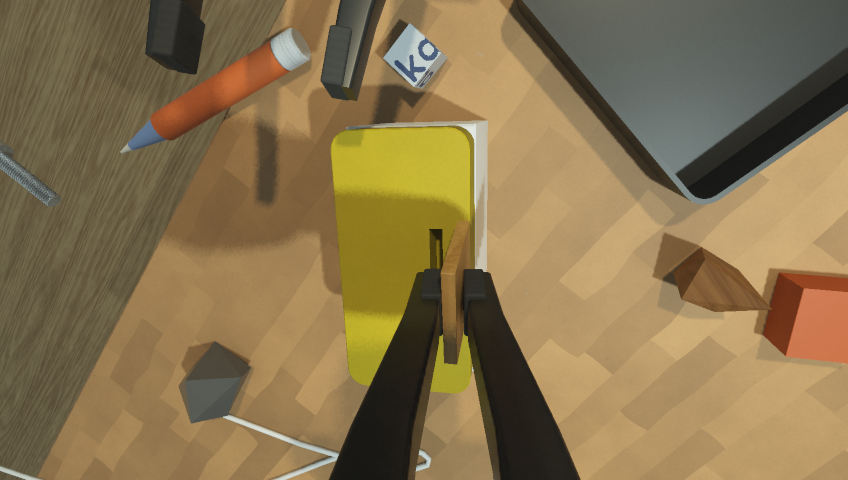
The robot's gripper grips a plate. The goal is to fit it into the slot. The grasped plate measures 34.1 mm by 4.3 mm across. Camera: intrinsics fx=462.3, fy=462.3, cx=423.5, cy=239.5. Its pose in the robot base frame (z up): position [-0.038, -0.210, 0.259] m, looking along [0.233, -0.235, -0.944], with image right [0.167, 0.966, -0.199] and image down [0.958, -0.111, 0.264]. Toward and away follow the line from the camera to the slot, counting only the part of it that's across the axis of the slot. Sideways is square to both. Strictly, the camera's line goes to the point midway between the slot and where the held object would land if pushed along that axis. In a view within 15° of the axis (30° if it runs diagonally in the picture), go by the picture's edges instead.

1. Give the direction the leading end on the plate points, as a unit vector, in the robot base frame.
[-0.20, 0.04, -0.98]

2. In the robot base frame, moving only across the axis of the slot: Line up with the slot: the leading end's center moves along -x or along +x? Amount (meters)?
+x, 0.0048 m

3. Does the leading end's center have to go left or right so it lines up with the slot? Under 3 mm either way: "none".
Left

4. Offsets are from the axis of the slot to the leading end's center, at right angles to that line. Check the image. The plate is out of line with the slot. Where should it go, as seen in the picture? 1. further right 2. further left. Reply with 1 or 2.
2

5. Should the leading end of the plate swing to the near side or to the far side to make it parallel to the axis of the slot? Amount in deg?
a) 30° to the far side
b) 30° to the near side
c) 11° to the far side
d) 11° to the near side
c

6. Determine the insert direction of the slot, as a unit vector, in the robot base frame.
[0.00, 0.00, -1.00]

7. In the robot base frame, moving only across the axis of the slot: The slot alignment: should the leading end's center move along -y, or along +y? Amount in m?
-y, 0.0124 m

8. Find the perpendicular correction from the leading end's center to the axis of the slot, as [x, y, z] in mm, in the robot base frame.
[4.8, -12.4, 0.0]

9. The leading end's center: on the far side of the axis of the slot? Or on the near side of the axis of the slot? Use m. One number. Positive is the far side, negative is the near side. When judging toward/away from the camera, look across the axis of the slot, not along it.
-0.0106
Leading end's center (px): (464, 261)
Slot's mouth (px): (436, 271)
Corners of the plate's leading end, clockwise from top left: (457, 220), (469, 220), (470, 299), (459, 298)
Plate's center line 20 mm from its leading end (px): (456, 290)
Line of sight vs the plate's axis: 30°
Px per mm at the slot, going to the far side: 2.3
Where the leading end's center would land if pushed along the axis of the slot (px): (465, 257)
